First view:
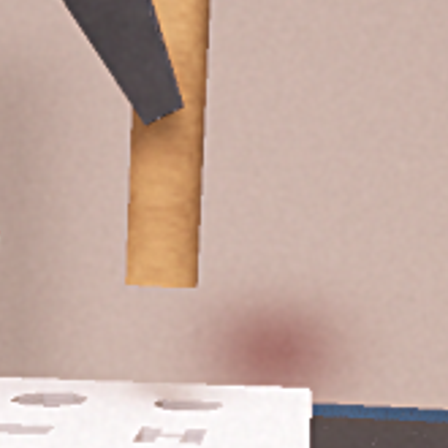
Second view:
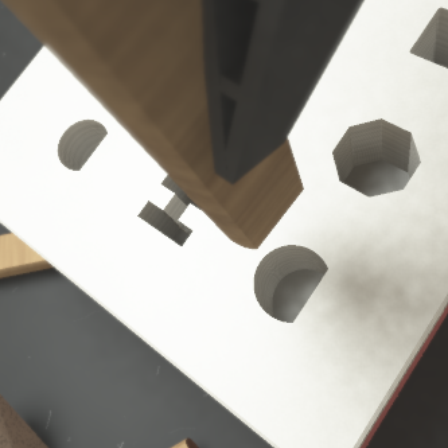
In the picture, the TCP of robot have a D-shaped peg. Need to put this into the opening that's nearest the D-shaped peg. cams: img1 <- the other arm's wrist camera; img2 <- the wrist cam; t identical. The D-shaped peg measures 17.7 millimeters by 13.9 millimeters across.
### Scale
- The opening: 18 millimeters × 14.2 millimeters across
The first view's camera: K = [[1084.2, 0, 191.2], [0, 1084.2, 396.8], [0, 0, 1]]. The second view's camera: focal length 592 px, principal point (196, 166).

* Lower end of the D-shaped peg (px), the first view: (161, 285)
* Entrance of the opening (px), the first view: (188, 404)
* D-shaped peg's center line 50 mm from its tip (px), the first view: (170, 75)
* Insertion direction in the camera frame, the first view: [-0.02, 0.98, 0.19]
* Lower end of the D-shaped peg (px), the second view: (259, 203)
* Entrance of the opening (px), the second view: (291, 283)
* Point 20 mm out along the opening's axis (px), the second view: (277, 263)
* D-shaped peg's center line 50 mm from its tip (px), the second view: (189, 85)
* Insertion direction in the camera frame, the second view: [0.28, 0.37, 0.88]
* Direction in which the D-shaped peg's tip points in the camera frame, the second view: [0.26, 0.33, 0.91]
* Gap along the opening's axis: 31 mm
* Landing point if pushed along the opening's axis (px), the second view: (284, 245)
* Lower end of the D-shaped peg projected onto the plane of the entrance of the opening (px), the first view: (159, 408)

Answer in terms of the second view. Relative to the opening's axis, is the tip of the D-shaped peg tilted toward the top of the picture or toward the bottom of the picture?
Up

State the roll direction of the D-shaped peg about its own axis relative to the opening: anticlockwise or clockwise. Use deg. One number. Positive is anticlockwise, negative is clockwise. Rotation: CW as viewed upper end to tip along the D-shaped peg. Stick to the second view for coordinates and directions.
-4

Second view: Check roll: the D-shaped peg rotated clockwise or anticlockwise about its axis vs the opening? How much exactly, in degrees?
Clockwise, 4°

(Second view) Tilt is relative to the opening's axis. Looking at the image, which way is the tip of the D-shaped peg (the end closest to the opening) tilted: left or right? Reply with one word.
left

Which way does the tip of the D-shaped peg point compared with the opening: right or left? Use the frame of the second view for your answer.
Left

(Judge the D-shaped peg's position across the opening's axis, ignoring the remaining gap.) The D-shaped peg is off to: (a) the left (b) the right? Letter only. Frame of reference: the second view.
a

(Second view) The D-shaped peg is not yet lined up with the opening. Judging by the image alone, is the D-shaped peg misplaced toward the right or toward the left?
Toward the left

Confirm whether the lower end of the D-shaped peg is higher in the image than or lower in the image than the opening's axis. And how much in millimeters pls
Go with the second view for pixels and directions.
Higher, 9 mm
